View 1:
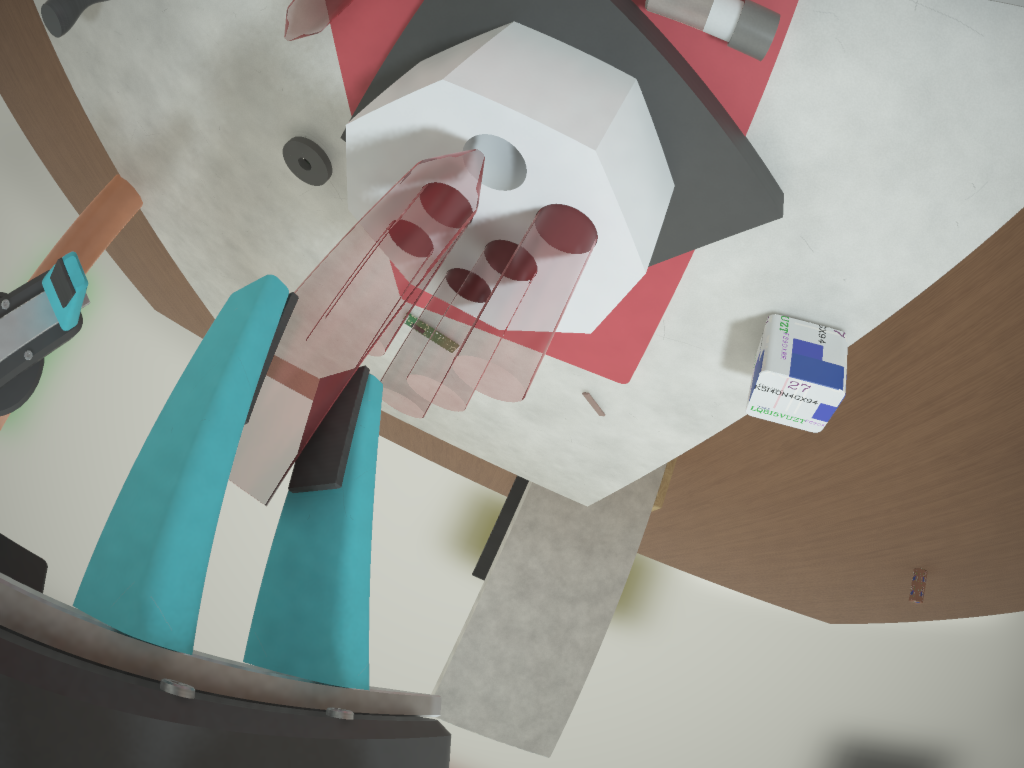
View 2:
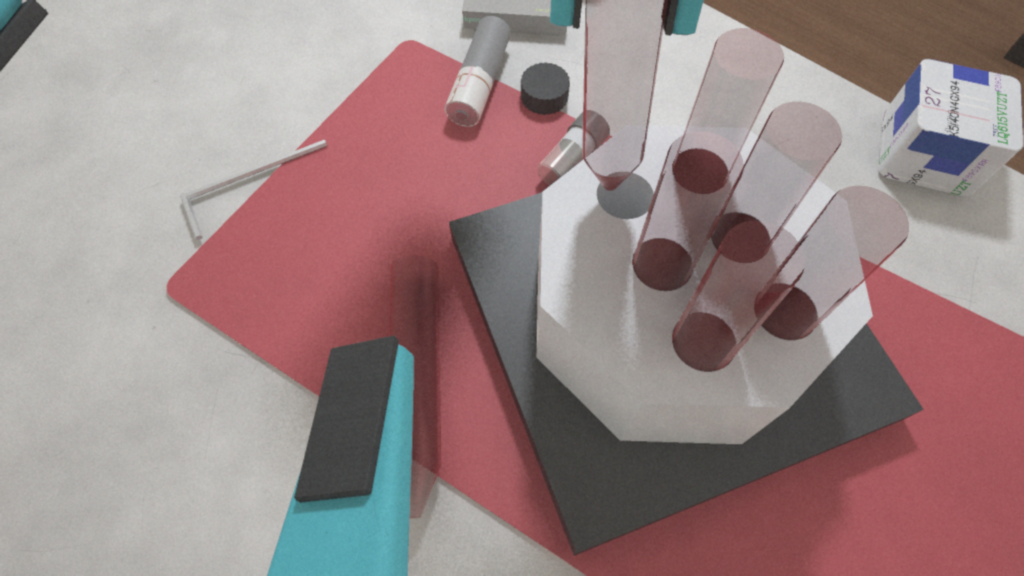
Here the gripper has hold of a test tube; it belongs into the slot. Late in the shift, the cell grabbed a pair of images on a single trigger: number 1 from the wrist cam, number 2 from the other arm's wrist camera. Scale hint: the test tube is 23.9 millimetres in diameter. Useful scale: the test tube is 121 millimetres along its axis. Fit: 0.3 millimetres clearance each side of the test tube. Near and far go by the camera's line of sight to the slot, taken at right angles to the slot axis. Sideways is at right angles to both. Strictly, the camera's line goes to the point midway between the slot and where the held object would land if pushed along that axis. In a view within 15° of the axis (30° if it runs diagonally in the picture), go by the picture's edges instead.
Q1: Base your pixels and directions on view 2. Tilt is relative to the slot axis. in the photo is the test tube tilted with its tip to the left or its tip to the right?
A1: right
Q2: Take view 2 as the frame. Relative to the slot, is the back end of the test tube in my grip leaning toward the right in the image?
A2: No
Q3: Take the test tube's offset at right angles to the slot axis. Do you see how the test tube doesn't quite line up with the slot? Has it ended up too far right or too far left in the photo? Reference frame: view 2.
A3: It's ended up too far left.
